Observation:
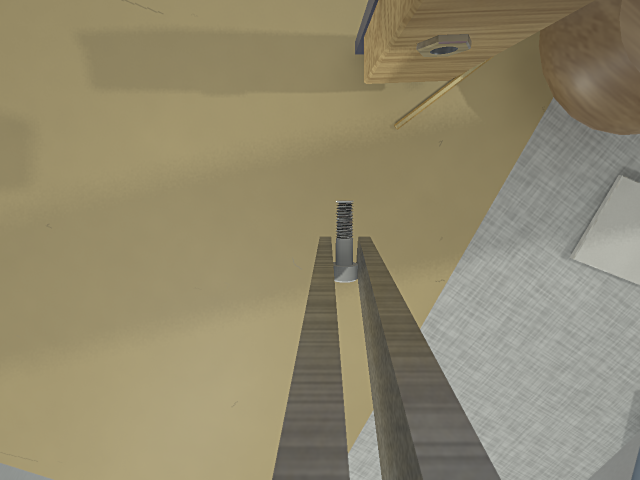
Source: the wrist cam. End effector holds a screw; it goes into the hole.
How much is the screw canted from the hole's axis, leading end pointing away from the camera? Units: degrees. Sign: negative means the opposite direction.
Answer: 6
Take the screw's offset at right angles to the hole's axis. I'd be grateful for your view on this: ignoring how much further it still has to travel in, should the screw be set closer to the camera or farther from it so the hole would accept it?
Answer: closer
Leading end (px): [344, 200]
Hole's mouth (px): [443, 50]
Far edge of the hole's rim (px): [441, 54]
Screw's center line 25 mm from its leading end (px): [344, 274]
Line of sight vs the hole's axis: 76°
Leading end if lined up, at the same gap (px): [435, 202]
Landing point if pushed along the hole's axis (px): [342, 64]
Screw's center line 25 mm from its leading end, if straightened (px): [346, 272]
